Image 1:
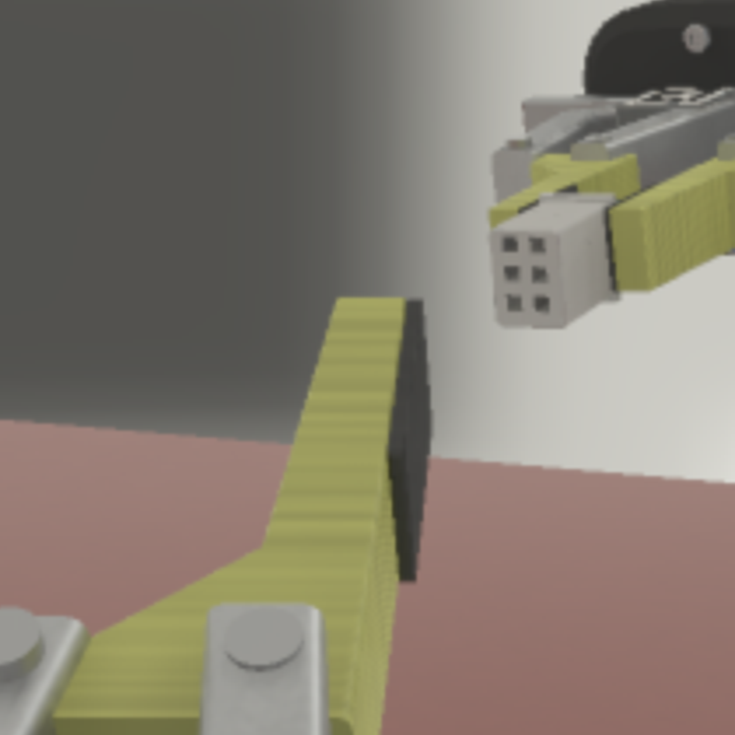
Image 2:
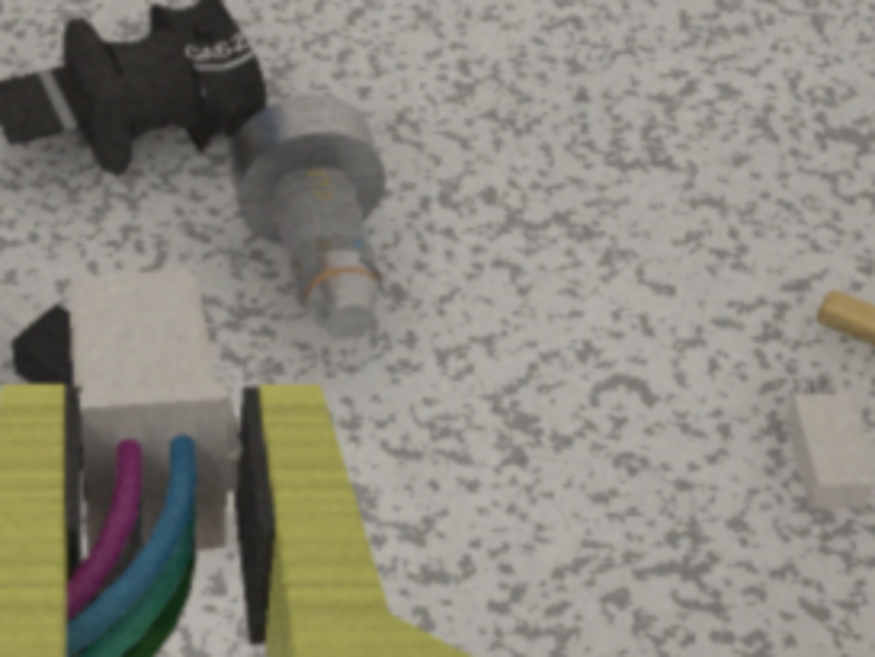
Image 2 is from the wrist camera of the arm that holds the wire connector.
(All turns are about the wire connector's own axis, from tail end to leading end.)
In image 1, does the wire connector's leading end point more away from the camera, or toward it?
Toward
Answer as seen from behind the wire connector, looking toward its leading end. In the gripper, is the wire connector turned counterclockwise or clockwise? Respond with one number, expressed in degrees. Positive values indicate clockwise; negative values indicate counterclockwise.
-2
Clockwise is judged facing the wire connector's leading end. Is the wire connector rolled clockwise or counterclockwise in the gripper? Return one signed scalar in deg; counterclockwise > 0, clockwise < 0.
-2
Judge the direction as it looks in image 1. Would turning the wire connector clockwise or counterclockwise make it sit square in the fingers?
Counterclockwise
